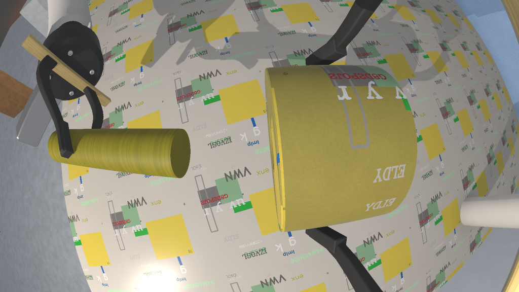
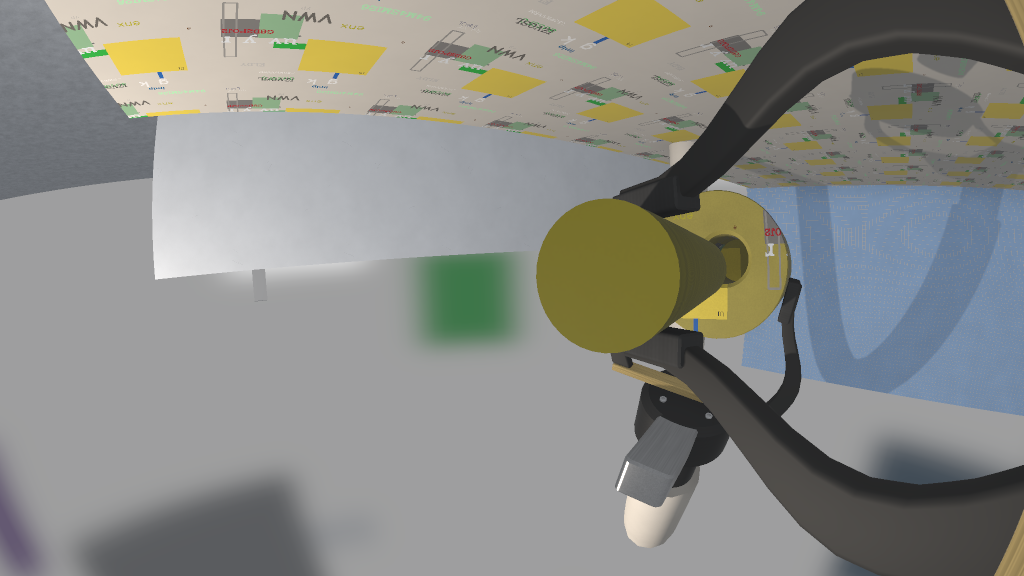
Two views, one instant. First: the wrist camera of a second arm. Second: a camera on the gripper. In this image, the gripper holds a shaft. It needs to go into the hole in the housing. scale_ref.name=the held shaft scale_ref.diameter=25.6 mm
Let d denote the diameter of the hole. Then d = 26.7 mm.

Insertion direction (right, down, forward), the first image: [1.00, -0.09, -0.02]
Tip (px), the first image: (181, 153)
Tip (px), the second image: (697, 268)
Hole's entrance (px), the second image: (724, 258)
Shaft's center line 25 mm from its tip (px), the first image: (142, 151)
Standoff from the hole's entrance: 46.5 mm
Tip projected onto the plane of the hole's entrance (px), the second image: (719, 268)
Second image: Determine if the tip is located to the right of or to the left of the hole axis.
Left
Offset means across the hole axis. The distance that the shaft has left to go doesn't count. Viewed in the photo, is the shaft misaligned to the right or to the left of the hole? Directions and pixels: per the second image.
Left
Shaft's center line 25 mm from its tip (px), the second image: (688, 269)
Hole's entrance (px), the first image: (271, 142)
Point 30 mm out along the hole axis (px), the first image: (214, 148)
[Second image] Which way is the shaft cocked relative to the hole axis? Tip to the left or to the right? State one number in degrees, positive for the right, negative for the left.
-7
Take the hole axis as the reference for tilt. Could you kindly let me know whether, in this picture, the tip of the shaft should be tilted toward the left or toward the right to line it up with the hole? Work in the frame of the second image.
The tip should be tilted toward the right.
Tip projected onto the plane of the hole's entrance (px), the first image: (271, 145)
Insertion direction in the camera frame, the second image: [0.66, -0.04, 0.75]
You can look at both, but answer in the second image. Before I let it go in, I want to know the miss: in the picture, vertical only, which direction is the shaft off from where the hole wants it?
Down
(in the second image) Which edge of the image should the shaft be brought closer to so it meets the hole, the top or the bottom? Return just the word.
top
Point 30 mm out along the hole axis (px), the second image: (711, 257)
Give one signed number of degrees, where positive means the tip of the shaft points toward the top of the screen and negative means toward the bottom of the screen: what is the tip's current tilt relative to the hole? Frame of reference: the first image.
-7
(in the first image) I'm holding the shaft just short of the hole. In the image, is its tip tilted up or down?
Down
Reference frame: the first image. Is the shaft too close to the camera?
Yes.
